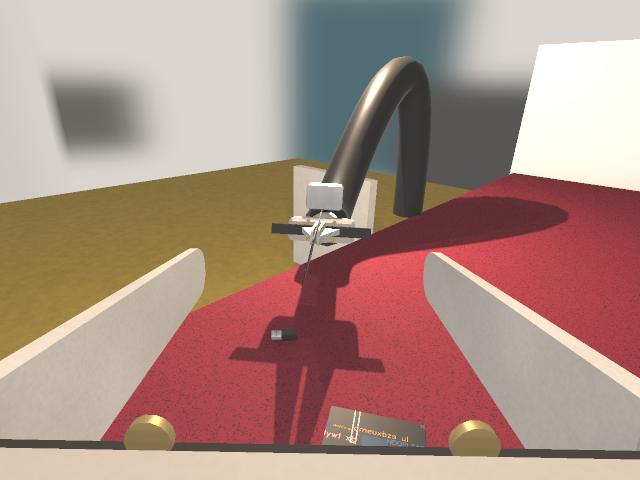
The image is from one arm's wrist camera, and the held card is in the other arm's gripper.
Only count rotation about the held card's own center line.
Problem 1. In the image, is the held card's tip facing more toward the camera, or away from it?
toward
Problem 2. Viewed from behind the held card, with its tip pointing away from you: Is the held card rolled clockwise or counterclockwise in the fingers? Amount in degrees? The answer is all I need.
counterclockwise, 11°
